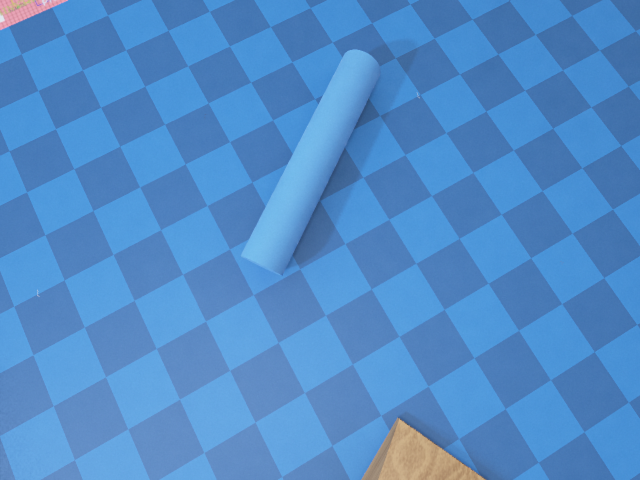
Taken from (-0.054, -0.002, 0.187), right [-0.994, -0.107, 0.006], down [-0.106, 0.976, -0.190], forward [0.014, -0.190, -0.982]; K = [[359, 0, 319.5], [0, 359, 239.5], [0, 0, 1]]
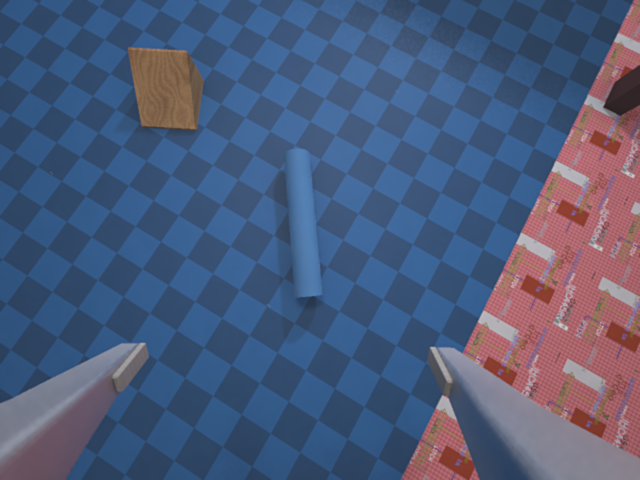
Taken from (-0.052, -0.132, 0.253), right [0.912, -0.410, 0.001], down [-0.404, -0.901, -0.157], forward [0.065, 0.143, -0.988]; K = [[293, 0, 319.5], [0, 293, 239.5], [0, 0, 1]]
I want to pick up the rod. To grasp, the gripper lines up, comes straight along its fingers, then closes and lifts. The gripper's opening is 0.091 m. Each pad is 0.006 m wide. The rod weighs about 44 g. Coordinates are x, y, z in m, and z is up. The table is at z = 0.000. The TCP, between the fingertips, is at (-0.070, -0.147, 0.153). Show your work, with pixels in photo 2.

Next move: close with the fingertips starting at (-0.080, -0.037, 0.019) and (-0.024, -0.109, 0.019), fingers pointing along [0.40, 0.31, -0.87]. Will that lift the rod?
Open fingertips: (242, 194) and (339, 245)
Their height above the table: 0.019 m
Way in: clear.
The fingers overlap it by 0.006 m from their tips.
They meet a corner or a slope.
That's too steep for friction to hold.
Answer: No.
